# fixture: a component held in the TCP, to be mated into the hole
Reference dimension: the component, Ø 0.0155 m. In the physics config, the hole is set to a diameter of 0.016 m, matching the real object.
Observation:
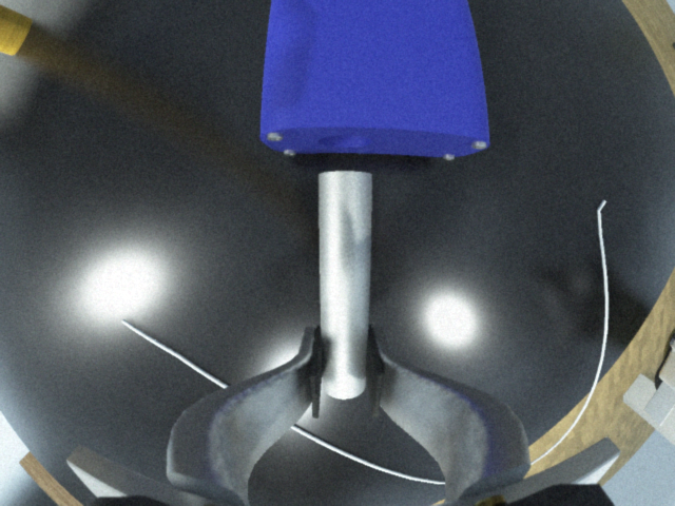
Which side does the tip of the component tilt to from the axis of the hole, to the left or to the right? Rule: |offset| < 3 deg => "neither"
neither
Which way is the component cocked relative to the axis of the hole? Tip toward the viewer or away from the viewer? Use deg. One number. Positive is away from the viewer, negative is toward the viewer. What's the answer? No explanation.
0
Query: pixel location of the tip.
(345, 174)
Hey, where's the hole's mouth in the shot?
(345, 141)
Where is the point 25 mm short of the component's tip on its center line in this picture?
(345, 257)
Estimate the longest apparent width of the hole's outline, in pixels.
54
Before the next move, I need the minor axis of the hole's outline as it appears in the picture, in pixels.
12
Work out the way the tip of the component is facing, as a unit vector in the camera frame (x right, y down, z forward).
[0.00, -0.98, -0.18]
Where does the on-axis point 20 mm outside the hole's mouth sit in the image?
(345, 208)
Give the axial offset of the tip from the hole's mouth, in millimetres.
10.0
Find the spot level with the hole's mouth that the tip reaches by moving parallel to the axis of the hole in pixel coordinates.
(345, 141)
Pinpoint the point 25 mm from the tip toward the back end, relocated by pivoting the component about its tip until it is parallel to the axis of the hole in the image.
(345, 257)
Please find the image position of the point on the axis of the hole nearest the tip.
(345, 174)
